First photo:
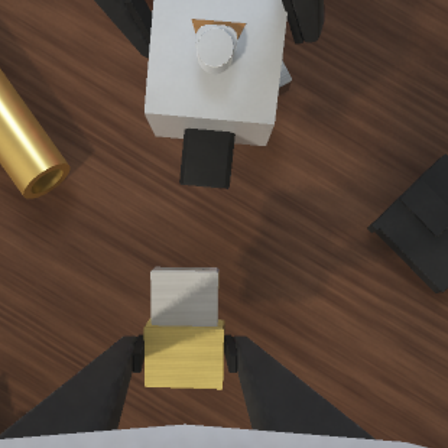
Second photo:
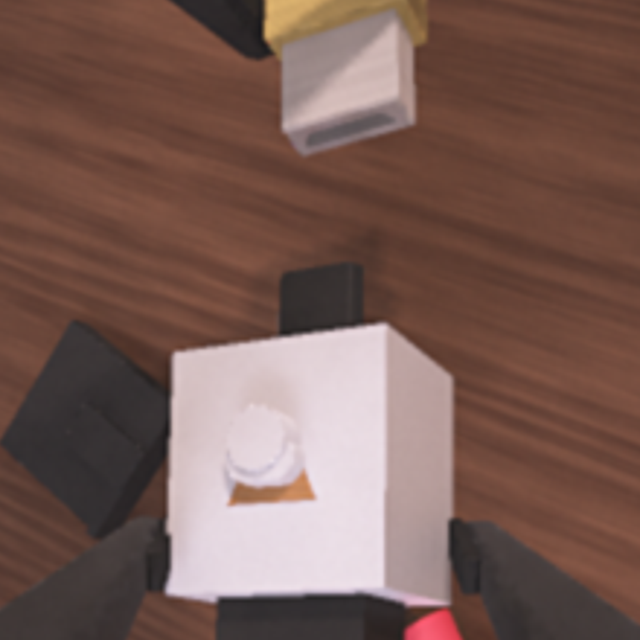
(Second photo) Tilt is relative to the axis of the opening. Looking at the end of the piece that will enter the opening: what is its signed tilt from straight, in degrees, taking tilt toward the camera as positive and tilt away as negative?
9°

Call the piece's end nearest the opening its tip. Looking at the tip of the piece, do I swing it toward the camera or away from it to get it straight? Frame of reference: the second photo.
Away

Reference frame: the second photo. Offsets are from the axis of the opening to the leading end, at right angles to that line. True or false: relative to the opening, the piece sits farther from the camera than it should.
True

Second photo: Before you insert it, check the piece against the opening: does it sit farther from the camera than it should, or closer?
Farther

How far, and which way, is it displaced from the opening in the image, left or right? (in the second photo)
3.6 mm left

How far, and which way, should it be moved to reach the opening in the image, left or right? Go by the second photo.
3.6 mm right

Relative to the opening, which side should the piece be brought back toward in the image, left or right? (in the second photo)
Right

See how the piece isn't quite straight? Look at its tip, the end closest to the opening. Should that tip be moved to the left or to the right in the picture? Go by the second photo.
Left

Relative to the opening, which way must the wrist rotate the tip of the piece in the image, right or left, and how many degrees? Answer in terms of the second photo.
Left, 2 degrees

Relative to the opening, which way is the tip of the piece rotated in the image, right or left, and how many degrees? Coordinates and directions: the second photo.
Right, 2 degrees
